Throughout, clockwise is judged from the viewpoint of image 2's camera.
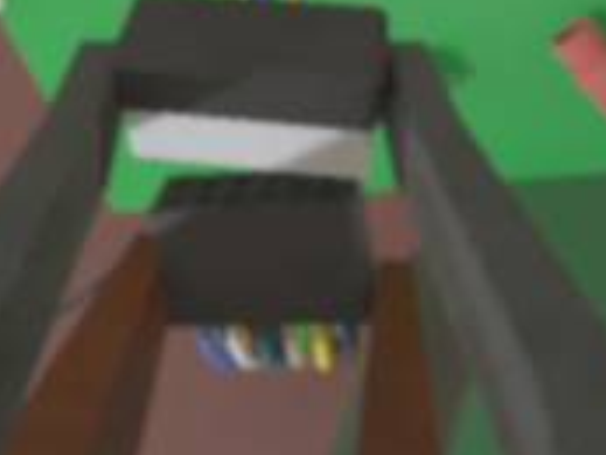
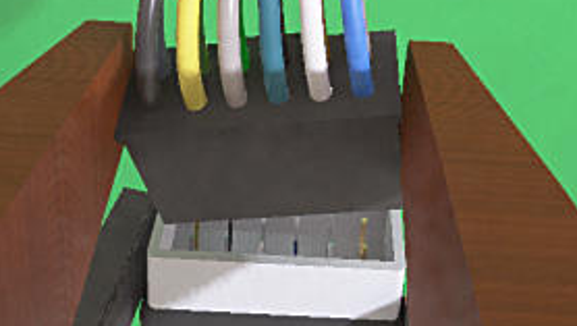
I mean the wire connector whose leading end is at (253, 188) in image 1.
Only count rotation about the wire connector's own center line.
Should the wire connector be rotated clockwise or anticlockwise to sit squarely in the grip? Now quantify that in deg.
2° clockwise
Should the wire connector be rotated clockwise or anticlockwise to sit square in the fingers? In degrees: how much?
2° clockwise
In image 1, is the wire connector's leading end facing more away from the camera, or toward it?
toward
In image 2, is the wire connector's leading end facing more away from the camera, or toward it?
away
